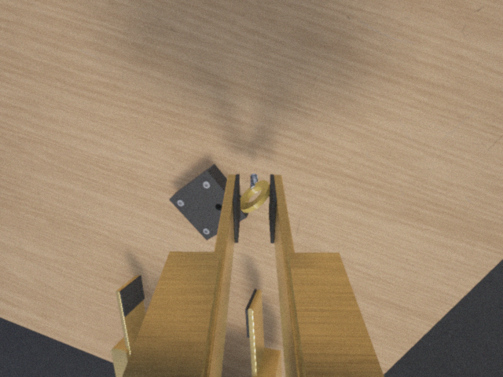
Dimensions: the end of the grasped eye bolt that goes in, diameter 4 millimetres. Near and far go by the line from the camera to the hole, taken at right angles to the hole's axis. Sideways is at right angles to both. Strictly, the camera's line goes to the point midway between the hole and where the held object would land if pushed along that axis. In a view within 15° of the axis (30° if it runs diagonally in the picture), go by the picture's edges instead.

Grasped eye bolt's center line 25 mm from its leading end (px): [255, 204]
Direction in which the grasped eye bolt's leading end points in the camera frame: [-0.02, -0.52, 0.85]
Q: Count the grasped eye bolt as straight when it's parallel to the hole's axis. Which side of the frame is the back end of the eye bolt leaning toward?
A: Right
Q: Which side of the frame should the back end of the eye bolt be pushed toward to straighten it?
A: Left
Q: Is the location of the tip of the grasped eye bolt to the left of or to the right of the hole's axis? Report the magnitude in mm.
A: Right, 8 mm
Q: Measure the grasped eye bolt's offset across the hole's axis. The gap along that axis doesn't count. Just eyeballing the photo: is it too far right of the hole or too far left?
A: It's too far right.
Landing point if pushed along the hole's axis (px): [254, 176]
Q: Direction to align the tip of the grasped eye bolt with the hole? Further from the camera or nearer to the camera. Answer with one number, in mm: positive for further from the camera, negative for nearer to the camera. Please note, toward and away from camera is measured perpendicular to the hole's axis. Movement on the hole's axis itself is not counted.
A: 28
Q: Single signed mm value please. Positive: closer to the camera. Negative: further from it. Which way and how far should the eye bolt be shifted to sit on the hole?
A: -28
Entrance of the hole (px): [218, 207]
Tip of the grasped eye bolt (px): [254, 176]
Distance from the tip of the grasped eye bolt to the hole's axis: 30 mm
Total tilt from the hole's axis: 14°
